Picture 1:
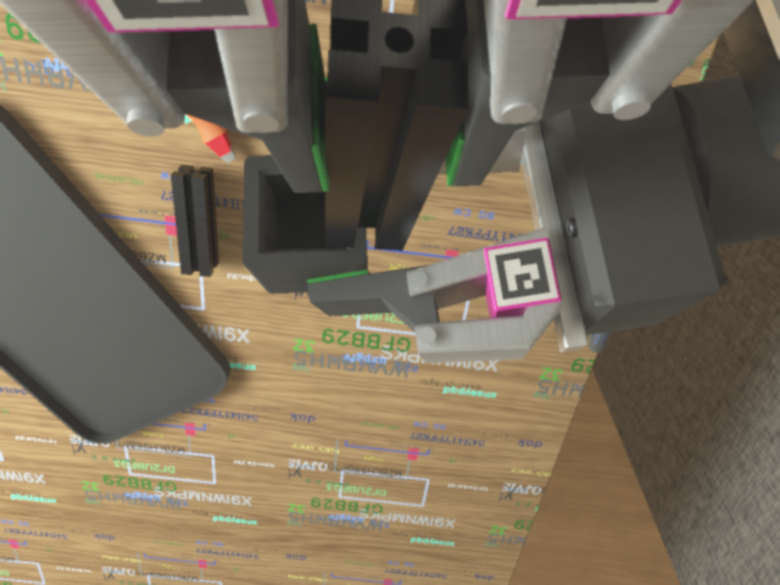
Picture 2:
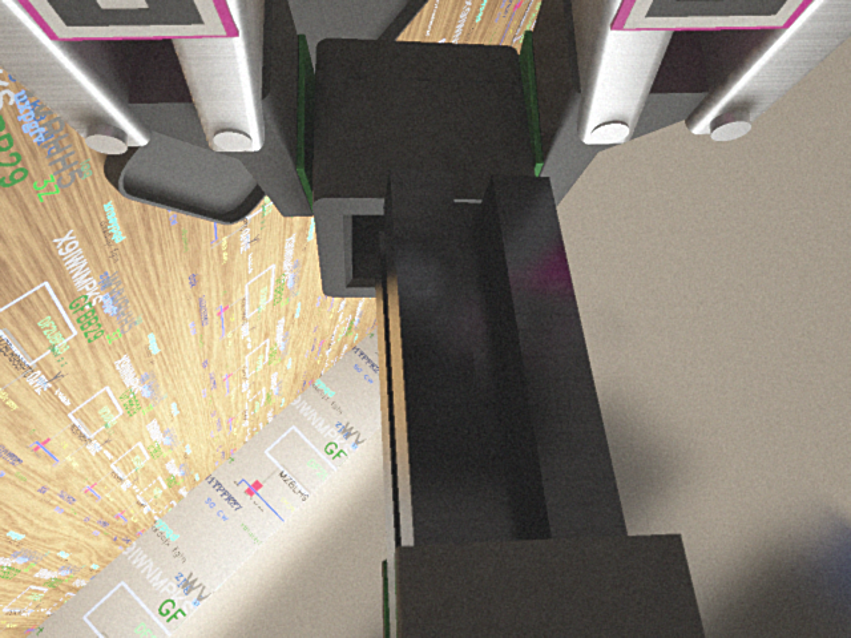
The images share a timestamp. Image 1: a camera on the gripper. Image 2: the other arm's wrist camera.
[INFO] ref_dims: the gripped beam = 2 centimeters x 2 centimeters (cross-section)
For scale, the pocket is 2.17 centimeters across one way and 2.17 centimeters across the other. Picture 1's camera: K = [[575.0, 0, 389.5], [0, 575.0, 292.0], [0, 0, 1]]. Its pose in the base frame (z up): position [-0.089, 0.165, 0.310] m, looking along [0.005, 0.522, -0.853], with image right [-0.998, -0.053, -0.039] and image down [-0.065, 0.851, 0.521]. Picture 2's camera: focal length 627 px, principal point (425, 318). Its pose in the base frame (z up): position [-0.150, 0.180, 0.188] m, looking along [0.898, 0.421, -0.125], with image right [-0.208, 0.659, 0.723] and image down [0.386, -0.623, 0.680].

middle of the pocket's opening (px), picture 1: (303, 209)
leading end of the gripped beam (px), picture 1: (365, 212)
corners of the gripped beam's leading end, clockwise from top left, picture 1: (328, 173), (404, 178), (402, 251), (325, 246)
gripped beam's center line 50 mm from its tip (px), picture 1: (385, 112)
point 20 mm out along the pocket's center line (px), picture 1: (292, 177)
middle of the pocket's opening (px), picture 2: (419, 255)
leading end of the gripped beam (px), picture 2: (454, 222)
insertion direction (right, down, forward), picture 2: [-0.05, -0.92, 0.38]
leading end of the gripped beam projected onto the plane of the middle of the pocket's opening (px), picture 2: (452, 197)
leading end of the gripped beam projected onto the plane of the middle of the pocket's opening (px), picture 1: (366, 217)
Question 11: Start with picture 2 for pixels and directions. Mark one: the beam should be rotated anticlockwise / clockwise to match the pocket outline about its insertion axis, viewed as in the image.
anticlockwise
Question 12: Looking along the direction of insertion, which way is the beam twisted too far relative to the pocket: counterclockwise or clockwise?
clockwise
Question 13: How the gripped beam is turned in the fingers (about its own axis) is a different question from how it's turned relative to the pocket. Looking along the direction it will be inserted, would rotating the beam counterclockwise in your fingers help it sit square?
Yes
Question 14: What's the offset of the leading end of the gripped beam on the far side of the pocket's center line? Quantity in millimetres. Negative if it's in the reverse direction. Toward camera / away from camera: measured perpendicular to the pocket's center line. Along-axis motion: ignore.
-16
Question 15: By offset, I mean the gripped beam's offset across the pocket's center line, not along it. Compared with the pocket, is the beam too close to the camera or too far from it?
Too close
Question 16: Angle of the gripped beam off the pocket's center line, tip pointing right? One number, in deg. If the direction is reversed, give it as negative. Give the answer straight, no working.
-2
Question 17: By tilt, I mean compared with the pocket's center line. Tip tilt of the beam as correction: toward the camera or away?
As correction, the tip should be tilted 6° toward the camera.
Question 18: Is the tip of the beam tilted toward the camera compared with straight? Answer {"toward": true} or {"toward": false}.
{"toward": false}
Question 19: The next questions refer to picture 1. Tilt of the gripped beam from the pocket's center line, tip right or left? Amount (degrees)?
left, 6°
